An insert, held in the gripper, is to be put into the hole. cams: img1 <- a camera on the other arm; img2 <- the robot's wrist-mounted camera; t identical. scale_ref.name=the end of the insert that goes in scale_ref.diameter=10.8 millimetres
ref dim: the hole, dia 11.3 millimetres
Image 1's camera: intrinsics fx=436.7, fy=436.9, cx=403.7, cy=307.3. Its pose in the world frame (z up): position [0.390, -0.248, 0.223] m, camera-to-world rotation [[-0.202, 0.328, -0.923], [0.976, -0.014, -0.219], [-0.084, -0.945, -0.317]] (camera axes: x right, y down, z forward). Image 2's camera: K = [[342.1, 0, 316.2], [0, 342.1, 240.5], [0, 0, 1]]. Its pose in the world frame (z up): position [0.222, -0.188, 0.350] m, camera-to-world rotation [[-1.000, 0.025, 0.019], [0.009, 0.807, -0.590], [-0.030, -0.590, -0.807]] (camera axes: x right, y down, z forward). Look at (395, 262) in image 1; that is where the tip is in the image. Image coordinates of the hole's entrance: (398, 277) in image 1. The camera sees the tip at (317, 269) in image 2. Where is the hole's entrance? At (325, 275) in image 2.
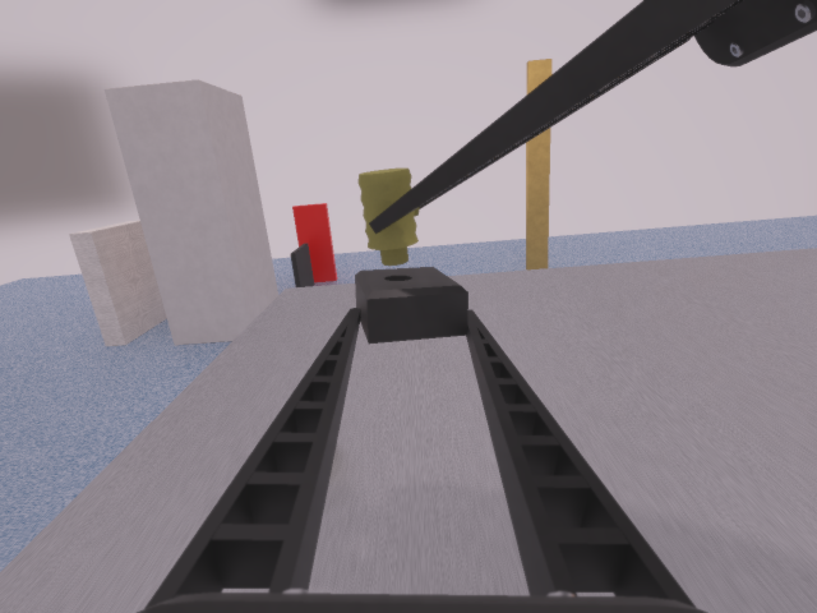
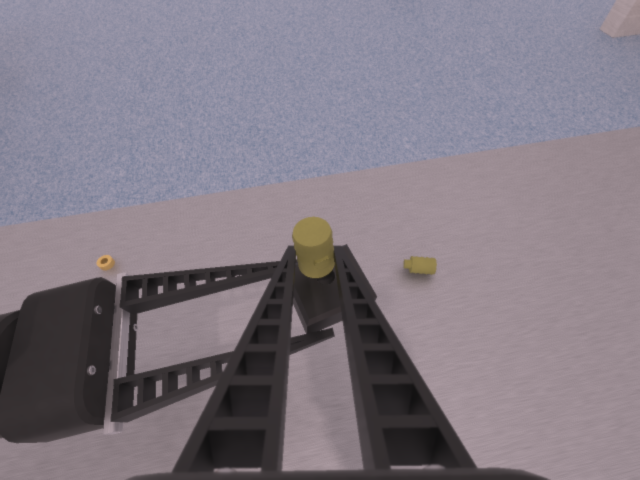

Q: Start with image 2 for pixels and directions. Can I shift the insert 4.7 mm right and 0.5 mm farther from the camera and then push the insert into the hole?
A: No. Tilt the insert's rear end 6.5 deg right and 4.1 deg closer to the camera, pivoting on its tip. Then make that move, and guide it straight in.
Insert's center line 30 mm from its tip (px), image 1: (385, 184)
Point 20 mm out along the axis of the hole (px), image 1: (397, 228)
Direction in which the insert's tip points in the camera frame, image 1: [0.12, 0.93, 0.36]
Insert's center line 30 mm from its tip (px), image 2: (312, 236)
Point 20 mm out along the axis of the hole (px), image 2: (327, 258)
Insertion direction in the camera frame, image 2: [-0.02, 0.54, 0.84]
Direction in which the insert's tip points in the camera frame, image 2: [0.08, 0.60, 0.79]
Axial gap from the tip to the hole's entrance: 7.4 mm
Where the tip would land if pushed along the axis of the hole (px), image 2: (317, 275)
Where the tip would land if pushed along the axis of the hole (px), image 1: (395, 280)

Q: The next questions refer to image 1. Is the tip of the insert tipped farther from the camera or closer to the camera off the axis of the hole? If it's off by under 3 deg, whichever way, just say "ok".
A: Farther
